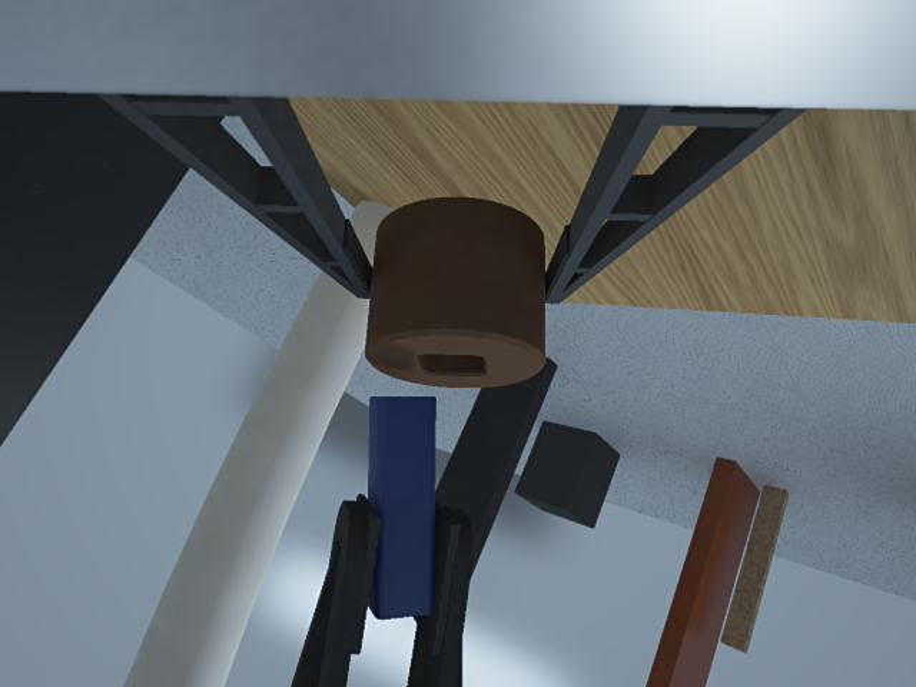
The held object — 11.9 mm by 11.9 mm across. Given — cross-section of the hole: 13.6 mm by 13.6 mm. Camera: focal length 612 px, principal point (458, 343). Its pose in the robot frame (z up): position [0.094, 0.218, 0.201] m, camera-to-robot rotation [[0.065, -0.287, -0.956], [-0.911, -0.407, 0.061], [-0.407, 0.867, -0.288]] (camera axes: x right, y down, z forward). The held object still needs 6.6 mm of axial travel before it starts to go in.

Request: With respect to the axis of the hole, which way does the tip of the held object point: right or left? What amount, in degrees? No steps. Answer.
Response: left, 3°

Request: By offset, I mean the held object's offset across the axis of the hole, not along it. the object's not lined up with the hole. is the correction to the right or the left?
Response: to the right

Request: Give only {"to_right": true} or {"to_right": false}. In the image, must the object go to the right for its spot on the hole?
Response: {"to_right": true}
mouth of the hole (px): (451, 365)
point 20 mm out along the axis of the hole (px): (447, 462)

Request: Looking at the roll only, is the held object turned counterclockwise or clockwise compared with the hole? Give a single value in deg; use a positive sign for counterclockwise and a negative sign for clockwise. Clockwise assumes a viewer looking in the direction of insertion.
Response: -24

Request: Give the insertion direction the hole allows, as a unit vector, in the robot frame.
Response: [-0.05, 0.37, -0.93]

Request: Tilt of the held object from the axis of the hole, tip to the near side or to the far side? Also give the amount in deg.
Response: near side, 14°

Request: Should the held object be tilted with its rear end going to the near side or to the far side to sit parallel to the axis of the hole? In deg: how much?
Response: near side, 14°

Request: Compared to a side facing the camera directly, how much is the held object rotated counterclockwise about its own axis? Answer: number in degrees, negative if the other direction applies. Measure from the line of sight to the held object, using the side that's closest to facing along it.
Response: -15
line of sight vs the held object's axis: 90°

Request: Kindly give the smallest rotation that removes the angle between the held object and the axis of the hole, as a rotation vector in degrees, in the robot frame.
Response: [-3, 13, 5]
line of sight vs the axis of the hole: 73°

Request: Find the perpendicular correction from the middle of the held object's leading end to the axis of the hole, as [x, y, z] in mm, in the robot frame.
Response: [2.0, -9.1, -3.7]

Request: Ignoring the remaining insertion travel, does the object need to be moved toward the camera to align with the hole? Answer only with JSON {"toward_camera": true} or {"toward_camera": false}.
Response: {"toward_camera": true}

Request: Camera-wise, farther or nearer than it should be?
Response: Farther
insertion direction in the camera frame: [0.04, -0.94, 0.33]
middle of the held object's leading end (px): (402, 396)
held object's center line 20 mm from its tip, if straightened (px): (395, 495)

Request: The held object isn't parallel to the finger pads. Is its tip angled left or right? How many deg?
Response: left, 7°
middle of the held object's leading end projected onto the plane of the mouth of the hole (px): (404, 366)
